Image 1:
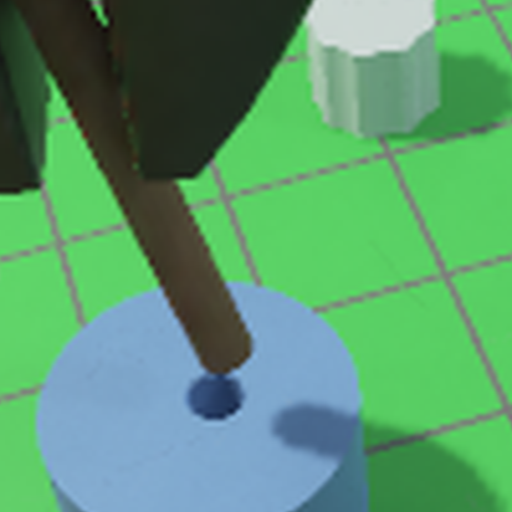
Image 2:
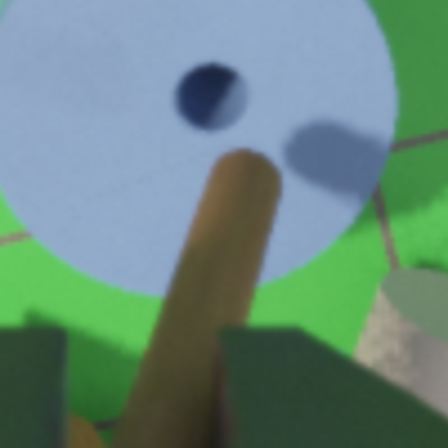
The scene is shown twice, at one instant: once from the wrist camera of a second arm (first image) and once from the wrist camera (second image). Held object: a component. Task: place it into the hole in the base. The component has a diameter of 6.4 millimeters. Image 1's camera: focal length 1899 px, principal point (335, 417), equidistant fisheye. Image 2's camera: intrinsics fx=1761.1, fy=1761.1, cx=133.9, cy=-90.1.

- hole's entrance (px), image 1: (216, 395)
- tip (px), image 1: (225, 350)
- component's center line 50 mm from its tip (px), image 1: (63, 22)
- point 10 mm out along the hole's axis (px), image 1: (206, 340)
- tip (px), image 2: (245, 183)
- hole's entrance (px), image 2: (212, 99)
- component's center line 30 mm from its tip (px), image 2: (186, 371)
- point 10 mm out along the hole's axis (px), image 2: (217, 144)
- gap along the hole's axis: 12 mm
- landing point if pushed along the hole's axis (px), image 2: (237, 128)
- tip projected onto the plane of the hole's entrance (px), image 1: (236, 413)
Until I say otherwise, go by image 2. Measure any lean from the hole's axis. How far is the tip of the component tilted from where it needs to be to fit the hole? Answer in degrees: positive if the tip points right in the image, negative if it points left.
+11°
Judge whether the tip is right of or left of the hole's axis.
right
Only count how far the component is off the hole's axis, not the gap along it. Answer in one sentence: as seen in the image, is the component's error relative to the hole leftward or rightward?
Its error is rightward.
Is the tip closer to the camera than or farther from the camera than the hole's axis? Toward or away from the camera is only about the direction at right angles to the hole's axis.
farther
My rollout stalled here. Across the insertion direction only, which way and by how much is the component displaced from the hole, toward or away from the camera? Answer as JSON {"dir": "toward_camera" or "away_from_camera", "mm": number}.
{"dir": "away_from_camera", "mm": 3}
